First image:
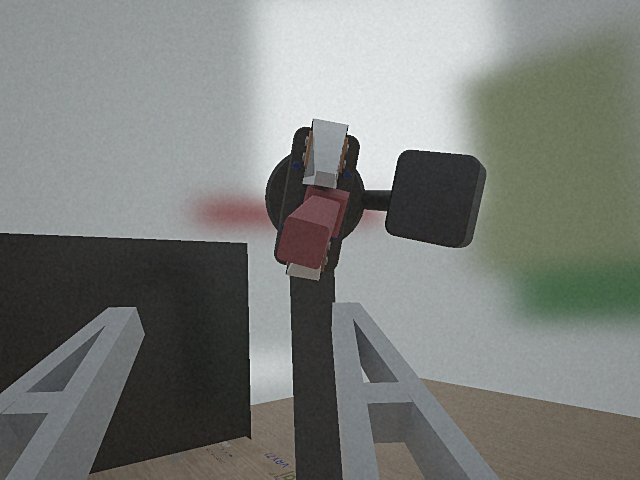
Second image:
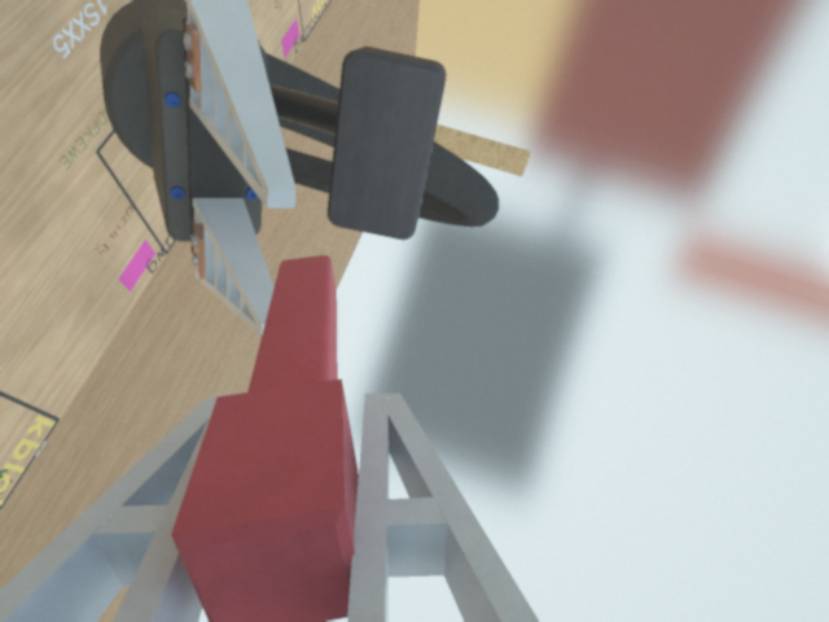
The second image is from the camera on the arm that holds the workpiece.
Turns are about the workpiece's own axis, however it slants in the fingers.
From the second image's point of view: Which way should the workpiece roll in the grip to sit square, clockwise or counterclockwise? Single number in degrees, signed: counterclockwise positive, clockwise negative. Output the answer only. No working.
-4.8
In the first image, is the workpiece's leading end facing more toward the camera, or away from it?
toward
